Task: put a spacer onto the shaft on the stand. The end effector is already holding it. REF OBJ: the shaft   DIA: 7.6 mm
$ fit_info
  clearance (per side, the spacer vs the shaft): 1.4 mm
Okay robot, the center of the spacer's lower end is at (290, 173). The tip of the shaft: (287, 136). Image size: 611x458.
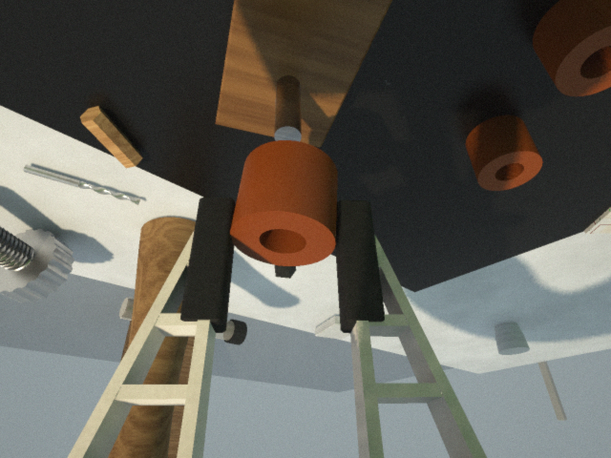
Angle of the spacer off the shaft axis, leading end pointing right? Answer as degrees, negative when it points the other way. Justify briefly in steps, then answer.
Leading end at (290, 173)
10 mm back along its center line: (287, 206)
If it were straight, that would be at (290, 206)
The difference has a component of 3.8 px left
At about 4.26 px/mm, that's 3.8 / 4.26 = 0.9 mm
Its tail end leans asin(0.9 / 10) = 5° that way, so its leading end points right
Answer: 5
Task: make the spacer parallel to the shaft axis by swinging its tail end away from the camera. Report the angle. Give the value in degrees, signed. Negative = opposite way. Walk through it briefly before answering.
Leading end at (290, 173)
10 mm back along its center line: (287, 206)
If it were straight, that would be at (290, 206)
The difference has a component of 0.0 px farther from the camera
At about 2.53 px/mm, that's 0.0 / 2.53 = 0.0 mm
Its tail end leans asin(0.0 / 10) = 0° that way
Answer: 0
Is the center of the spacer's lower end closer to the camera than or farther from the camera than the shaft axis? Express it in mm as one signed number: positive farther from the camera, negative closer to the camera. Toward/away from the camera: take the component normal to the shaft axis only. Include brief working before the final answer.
Leading end at (290, 173), shaft at (287, 136)
Gap along the axis ≈ 16.0 mm
Pushed straight on, it lands at (291, 129)
Its miss has a component of 7.6 px closer to the camera
Scale that way ≈ 2.75 px/mm
Offset = 7.6 / 2.75 = 2.8 mm
Answer: -2.8
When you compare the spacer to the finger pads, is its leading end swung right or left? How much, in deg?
5° right
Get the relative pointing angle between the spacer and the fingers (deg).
5
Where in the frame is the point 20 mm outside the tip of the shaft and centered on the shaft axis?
(287, 193)
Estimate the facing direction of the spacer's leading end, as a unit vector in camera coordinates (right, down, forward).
[0.07, -0.84, 0.54]
